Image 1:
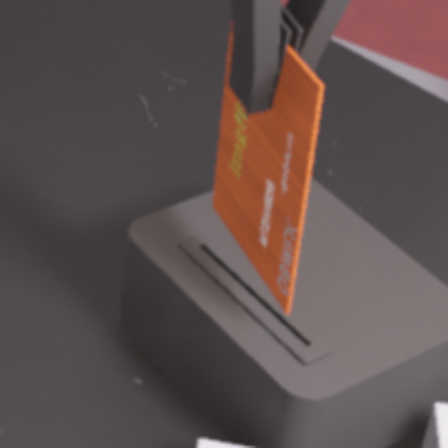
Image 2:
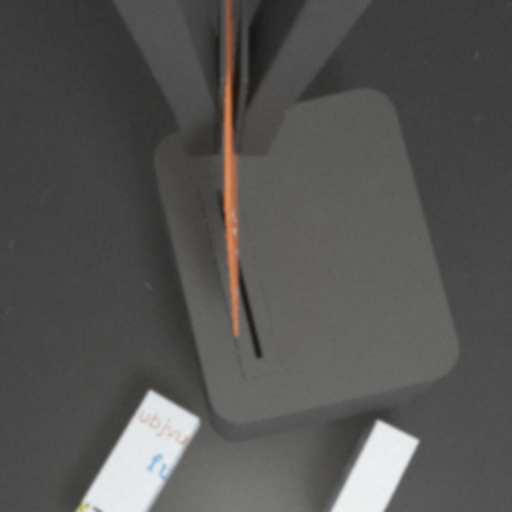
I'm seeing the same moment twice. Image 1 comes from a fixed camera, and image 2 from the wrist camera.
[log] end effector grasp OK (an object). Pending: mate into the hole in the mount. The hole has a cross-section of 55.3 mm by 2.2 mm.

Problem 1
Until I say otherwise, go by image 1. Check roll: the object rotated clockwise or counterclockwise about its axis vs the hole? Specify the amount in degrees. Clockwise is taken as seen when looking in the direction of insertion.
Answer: clockwise, 13°
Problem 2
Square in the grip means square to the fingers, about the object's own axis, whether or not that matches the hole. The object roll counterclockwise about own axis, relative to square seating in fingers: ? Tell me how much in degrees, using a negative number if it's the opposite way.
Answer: 0
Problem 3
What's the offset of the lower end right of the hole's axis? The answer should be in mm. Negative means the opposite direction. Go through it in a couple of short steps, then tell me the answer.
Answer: Lower end at (249,258), hole at (252,292)
Gap along the axis ≈ 11.9 mm
Pushed straight in, it lands at (244,286)
Its miss has a component of 9.5 px left
Scale that way ≈ 3.13 px/mm
Offset = 9.5 / 3.13 = 3.0 mm
Answer: -3.0
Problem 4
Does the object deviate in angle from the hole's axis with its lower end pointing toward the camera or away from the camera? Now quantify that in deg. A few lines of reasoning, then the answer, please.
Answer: Lower end at (249,258)
50 mm back along its center line: (264,134)
If it were straight, that would be at (271,131)
The difference has a component of 4.0 px toward the camera
At about 1.86 px/mm, that's 4.0 / 1.86 = 2.2 mm
Its rear end leans asin(2.2 / 50) = 3° that way, so its lower end points away from the camera
Answer: away, 3°
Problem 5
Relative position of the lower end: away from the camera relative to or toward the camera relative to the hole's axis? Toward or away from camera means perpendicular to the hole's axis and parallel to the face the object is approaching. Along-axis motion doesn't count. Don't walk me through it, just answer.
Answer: away
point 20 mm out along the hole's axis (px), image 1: (261,244)
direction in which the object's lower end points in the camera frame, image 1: [0.00, 0.82, 0.57]
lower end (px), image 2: (236,246)
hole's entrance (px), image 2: (238,273)
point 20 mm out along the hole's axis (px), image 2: (241,247)
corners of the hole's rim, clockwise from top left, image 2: (215,191), (222,189), (263,356), (256,358)
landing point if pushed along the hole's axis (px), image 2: (234,262)
